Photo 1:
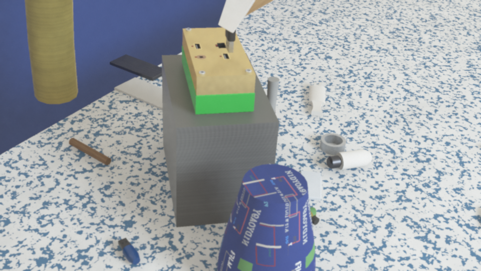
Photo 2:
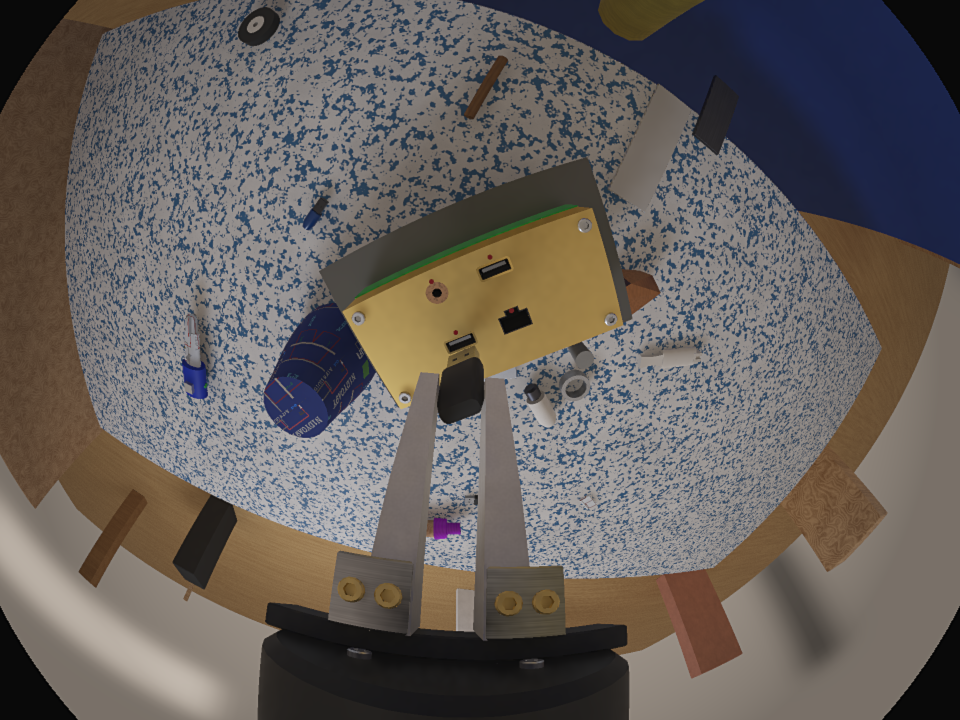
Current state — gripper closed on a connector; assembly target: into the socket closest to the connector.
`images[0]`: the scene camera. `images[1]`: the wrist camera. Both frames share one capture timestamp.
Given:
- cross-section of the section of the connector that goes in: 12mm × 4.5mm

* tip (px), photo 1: [229, 49]
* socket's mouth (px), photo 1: [226, 56]
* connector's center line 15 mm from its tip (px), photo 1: [230, 35]
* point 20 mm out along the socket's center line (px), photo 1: [226, 36]
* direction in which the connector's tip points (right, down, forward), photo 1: [-0.07, 0.82, 0.56]
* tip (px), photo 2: [463, 355]
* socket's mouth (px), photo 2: [460, 342]
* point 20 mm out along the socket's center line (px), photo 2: [460, 365]
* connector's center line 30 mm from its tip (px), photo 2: [460, 397]
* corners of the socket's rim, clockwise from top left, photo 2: [445, 343], [472, 332], [476, 342], [449, 352]
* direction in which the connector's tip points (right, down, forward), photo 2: [-0.01, -0.47, 0.88]
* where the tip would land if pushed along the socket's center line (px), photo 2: [463, 348]
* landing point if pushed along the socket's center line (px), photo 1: [229, 56]
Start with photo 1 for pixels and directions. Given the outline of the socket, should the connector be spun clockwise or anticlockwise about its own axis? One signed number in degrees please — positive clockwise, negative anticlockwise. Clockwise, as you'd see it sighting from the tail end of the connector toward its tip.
3.0
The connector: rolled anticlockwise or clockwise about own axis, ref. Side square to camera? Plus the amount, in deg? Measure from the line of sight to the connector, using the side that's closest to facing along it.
Hard to tell from this view: probably between 1.0° anticlockwise and 38.0° anticlockwise. I'd look again from closer, or from another side.
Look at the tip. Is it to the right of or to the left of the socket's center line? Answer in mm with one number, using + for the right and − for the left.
2.9
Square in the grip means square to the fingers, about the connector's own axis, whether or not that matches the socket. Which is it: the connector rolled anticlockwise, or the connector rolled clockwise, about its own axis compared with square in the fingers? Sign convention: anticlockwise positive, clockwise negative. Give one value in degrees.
30.6
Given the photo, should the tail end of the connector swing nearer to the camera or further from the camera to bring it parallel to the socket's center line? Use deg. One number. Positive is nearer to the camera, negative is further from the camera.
-2.0
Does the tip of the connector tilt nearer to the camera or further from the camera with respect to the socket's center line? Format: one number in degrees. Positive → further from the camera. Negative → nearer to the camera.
2.0
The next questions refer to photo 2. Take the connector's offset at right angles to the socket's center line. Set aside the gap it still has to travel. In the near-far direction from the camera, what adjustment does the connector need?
Move it nearer the camera.
